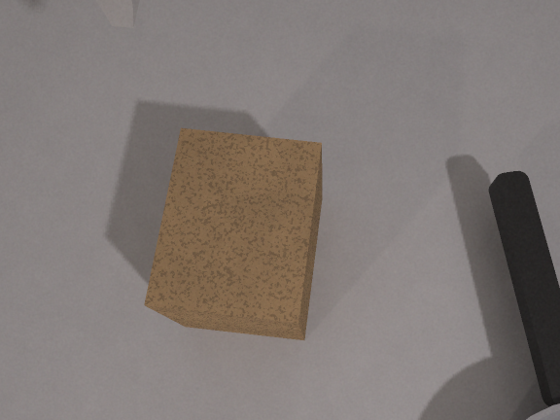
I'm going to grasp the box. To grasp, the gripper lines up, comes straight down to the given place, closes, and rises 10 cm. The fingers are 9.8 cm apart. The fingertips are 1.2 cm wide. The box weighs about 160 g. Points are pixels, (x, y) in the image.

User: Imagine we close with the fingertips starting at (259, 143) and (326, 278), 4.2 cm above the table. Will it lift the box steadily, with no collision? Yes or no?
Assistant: No
